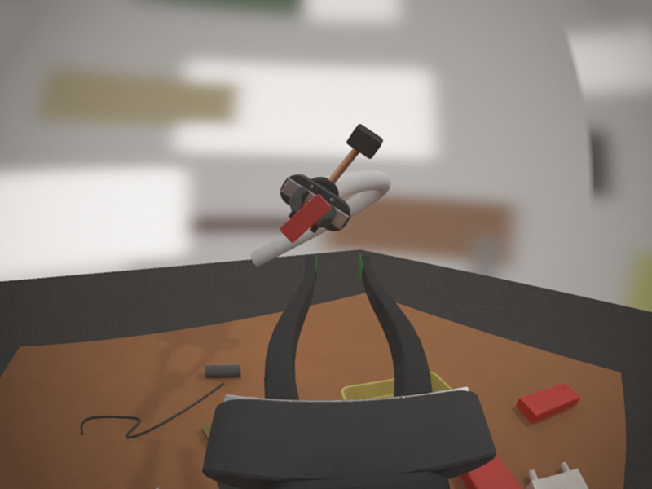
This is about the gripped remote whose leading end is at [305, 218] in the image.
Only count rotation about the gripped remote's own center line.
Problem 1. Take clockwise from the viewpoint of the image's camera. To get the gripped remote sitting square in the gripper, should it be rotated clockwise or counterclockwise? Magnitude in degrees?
15° counterclockwise
